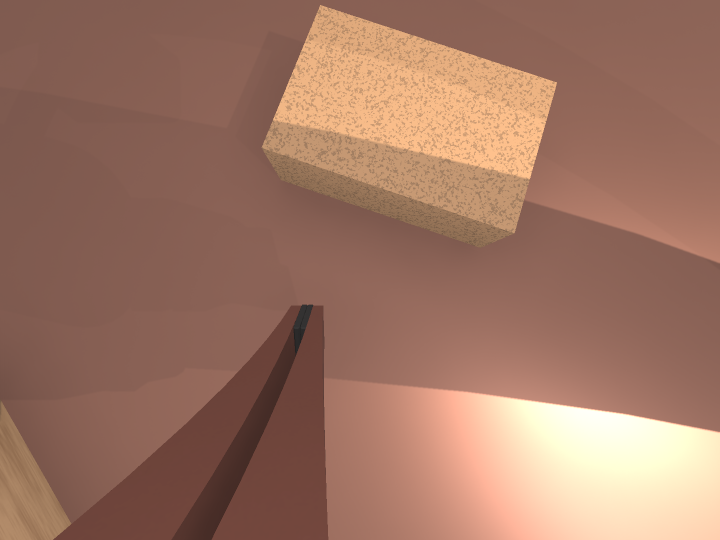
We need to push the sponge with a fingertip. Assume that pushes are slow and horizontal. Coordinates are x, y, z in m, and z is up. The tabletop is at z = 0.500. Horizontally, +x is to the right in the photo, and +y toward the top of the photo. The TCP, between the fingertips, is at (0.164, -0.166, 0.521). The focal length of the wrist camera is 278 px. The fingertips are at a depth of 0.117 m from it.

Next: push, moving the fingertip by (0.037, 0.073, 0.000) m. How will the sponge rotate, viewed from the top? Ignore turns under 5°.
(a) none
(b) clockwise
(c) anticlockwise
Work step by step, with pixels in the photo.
The push goes from (308, 322) to (393, 159).
In the photo, it goes mostly up.
The center of mass is at (406, 135). Projected to the push's height, it's at (408, 128).
The push's line passes through the center of mass.
Pushing up, through the center of mass, slides it with almost no turn.
Answer: a

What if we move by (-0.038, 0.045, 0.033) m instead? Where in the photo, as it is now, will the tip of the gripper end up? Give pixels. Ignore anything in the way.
(174, 186)
